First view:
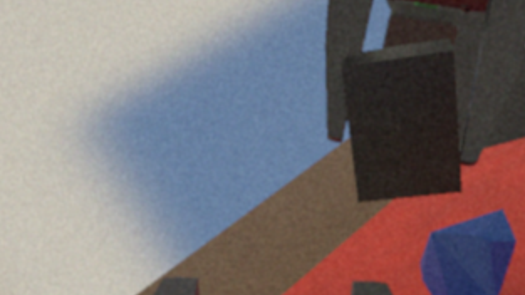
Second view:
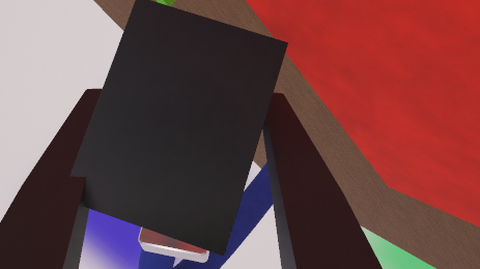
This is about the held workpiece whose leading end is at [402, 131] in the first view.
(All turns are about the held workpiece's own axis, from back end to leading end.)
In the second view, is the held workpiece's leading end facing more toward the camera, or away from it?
Away
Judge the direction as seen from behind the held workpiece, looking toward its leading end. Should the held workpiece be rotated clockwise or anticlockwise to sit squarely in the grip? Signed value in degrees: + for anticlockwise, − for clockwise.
+17
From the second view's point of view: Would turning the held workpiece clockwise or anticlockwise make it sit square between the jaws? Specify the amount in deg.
17 degrees anticlockwise
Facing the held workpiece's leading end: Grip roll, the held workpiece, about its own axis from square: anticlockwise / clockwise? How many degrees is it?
17 degrees anticlockwise
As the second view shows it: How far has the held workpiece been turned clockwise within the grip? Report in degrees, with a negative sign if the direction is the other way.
+17
